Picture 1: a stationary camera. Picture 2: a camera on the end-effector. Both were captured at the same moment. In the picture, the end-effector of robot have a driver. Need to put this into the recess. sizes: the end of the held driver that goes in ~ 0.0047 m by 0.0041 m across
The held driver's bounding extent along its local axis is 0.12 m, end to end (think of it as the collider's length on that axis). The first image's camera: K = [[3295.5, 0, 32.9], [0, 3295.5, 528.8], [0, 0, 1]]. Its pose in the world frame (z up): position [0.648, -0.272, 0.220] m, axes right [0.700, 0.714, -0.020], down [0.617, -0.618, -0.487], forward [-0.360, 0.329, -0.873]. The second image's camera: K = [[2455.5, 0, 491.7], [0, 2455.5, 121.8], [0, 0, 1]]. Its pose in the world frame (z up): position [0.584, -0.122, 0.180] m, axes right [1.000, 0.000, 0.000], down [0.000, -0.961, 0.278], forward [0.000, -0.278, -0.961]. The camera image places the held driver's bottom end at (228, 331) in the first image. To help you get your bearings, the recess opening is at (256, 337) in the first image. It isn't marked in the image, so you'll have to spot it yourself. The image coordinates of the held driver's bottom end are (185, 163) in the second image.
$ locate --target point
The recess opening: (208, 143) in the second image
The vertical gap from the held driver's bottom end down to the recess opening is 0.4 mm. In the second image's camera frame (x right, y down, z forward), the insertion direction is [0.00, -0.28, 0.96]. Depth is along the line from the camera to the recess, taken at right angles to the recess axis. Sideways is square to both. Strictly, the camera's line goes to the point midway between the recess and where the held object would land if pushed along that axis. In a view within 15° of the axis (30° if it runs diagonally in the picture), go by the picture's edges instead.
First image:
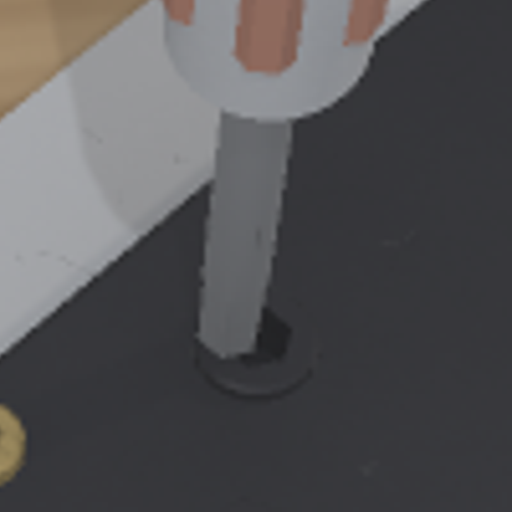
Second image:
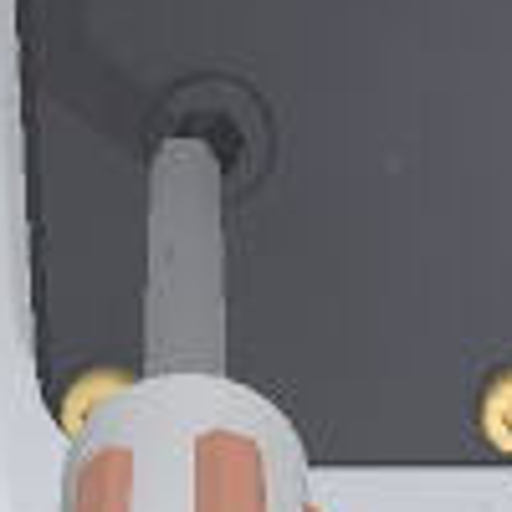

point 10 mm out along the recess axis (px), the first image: (262, 261)
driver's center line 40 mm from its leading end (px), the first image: (263, 67)
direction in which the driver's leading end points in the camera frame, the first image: [0.00, 0.36, 0.93]
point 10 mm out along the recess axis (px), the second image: (191, 186)
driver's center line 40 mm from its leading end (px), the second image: (185, 435)
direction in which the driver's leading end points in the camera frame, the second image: [-0.12, -0.36, 0.93]
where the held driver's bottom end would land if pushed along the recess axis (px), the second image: (185, 161)
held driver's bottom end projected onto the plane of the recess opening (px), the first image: (228, 334)
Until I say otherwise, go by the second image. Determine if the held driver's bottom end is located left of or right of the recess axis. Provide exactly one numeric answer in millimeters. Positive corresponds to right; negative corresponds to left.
-1.0
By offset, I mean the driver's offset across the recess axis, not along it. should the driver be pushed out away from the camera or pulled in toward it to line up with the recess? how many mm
pulled in toward the camera, 1.8 mm
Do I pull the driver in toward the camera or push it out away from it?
Pull it in toward the camera, 1.8 mm.
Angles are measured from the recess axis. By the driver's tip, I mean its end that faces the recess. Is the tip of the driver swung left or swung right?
It's swung left.
